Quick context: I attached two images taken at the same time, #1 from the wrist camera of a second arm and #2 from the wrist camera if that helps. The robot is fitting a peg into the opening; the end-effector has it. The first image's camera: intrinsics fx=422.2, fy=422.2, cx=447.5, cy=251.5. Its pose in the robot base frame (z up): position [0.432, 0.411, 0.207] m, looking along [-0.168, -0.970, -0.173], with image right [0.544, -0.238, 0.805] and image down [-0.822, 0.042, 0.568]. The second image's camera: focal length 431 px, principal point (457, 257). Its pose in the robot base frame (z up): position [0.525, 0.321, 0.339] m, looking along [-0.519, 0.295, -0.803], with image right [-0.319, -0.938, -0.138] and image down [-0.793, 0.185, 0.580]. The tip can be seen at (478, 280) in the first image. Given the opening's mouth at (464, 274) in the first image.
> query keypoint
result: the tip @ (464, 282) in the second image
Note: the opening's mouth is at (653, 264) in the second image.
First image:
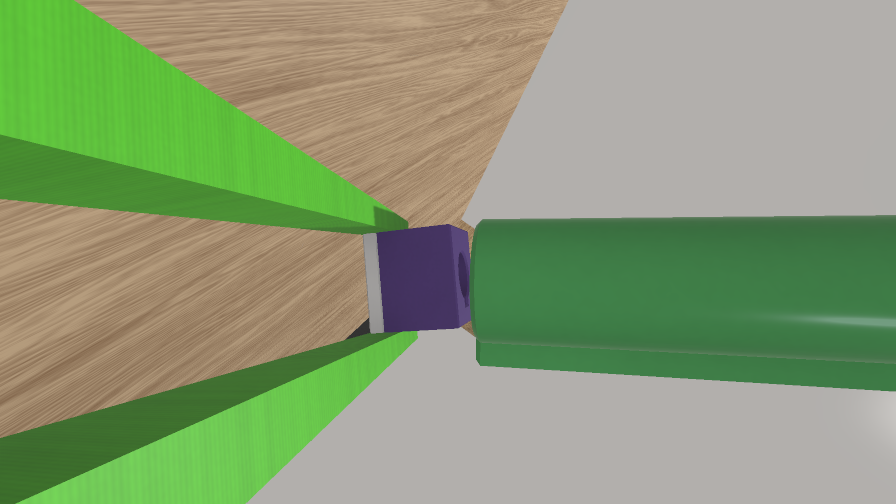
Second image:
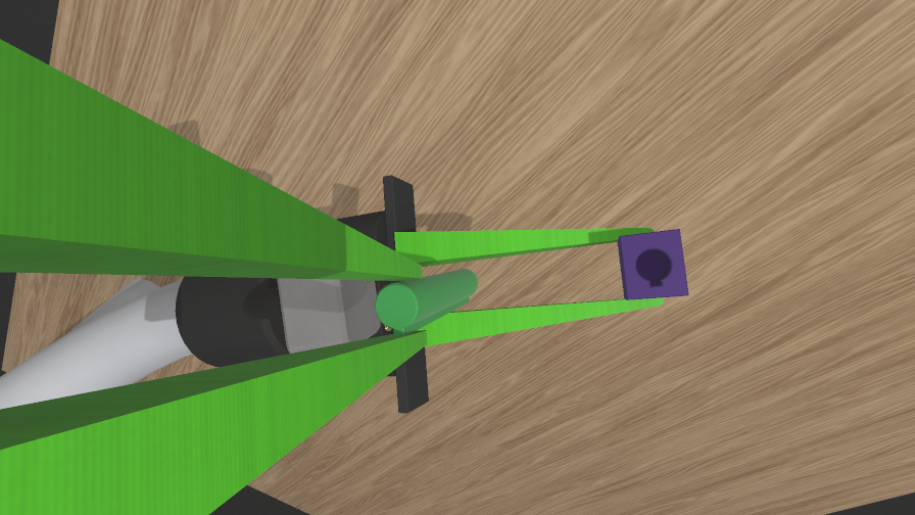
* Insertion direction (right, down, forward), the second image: [0.31, 0.07, 0.95]

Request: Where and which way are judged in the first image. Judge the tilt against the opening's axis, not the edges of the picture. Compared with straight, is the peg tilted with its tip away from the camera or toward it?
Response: It's tilted with its tip toward the camera.

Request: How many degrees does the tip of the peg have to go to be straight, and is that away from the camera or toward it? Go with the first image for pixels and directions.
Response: 2°, away from the camera
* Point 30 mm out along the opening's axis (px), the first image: (578, 264)
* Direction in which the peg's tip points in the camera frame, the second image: [0.26, -0.03, 0.96]
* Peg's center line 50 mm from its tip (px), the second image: (421, 297)
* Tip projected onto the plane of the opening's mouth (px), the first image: (321, 293)
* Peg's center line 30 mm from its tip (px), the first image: (846, 287)
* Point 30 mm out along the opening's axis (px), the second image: (664, 259)
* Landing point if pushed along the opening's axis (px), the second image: (475, 283)

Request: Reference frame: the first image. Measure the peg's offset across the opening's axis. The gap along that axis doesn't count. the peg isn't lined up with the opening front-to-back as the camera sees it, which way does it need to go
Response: back, away from the camera

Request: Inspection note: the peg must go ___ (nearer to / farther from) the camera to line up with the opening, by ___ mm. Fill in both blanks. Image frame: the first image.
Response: Farther from, 73 mm

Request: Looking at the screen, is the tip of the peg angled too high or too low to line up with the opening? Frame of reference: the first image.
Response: Too high

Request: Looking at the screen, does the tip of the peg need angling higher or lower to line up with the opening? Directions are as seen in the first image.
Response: Lower

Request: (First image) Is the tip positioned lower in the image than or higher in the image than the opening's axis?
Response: Lower

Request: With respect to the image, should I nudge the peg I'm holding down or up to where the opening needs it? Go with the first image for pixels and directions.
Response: up

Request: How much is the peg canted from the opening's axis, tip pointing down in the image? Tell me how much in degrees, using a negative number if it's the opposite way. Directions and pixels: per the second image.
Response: -6

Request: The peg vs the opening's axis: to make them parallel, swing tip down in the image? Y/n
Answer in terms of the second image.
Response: Yes
